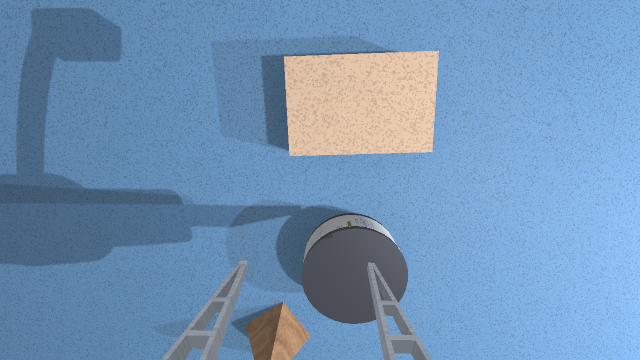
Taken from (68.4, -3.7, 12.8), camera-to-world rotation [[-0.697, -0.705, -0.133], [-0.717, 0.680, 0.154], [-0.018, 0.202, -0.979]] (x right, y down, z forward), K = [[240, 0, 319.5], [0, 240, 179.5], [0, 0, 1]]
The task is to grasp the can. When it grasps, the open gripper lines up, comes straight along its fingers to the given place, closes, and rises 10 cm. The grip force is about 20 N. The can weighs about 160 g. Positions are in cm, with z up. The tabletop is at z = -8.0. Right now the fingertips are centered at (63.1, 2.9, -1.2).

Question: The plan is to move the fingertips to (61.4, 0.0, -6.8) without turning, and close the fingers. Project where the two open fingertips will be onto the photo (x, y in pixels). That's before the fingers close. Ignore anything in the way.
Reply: (305, 220) and (395, 221)

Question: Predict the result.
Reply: It slips out as the fingers close.
